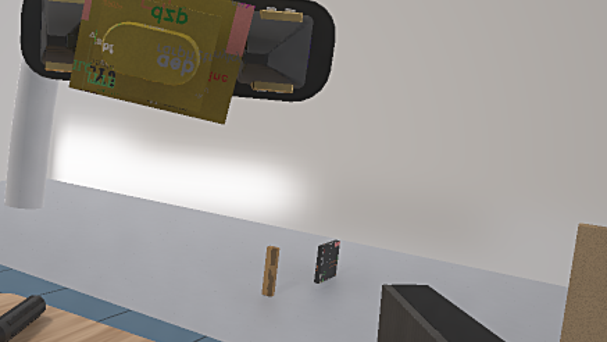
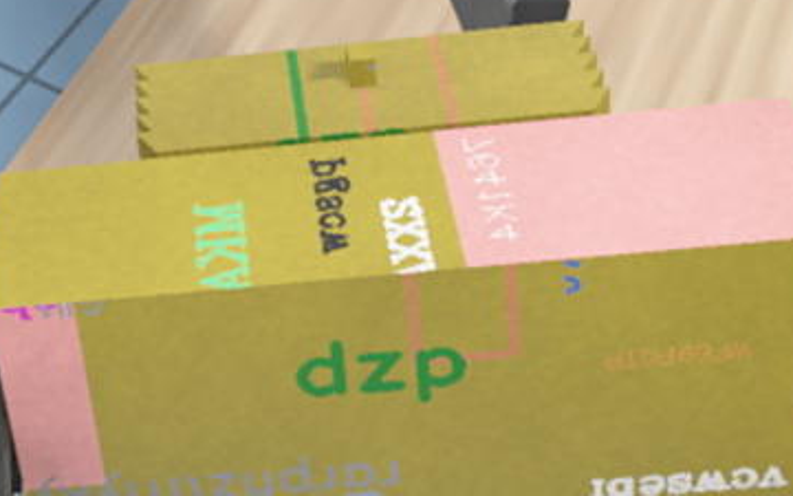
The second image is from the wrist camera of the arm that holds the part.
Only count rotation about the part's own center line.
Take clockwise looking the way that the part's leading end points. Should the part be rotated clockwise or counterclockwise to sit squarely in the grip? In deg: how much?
7.9° clockwise
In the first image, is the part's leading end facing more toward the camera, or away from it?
Toward
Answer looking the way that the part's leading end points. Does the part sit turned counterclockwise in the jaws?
Yes
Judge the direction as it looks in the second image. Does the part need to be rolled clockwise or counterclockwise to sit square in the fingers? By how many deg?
7.9° clockwise
